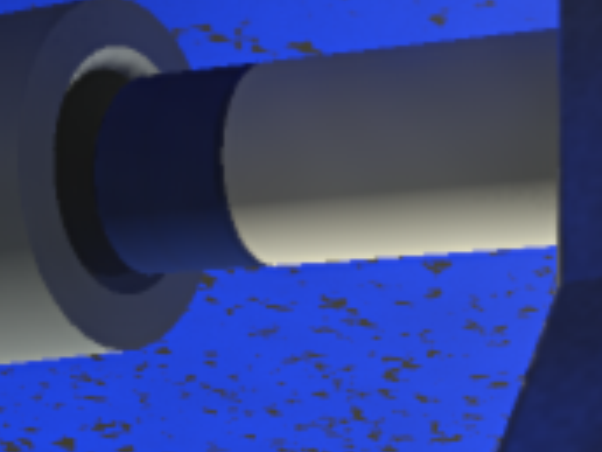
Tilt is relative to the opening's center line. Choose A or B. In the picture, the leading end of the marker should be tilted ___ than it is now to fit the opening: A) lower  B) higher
A
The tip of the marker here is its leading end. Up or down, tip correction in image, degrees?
Down 2.4°
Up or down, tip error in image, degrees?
Up 2.4°
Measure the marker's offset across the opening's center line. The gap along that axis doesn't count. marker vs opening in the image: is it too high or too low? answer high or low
low
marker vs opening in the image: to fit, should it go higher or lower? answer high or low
high
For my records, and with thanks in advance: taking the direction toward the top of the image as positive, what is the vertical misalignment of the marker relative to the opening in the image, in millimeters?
-0.8 mm
